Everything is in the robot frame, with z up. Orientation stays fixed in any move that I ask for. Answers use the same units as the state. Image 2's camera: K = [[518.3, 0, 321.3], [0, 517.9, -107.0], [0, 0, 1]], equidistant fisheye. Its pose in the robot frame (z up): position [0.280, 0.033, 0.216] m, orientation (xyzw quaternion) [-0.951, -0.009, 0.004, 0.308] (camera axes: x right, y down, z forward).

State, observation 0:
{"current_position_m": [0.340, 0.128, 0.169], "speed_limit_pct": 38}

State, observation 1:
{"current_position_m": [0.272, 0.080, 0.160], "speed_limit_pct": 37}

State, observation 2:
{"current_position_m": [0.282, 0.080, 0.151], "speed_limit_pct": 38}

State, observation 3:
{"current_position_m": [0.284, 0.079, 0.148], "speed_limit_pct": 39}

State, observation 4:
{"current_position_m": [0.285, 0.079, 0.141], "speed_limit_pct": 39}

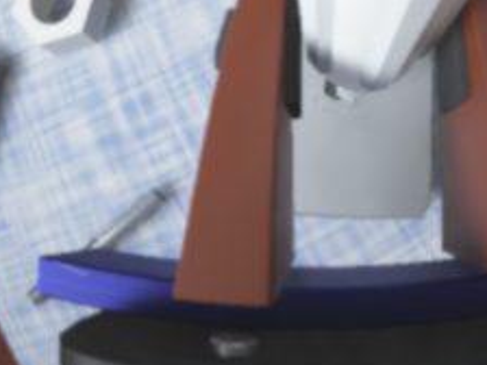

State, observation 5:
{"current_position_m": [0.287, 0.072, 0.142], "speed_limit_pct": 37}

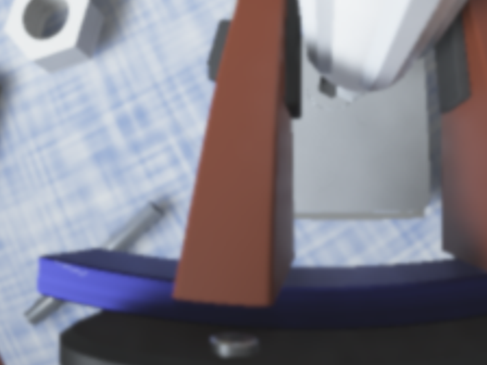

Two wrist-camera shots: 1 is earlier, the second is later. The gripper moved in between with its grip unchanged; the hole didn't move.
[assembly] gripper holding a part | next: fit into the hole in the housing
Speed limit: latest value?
37%
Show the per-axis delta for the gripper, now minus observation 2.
[0.005, -0.008, -0.009]
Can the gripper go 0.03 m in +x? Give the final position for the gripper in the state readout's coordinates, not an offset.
[0.317, 0.072, 0.142]
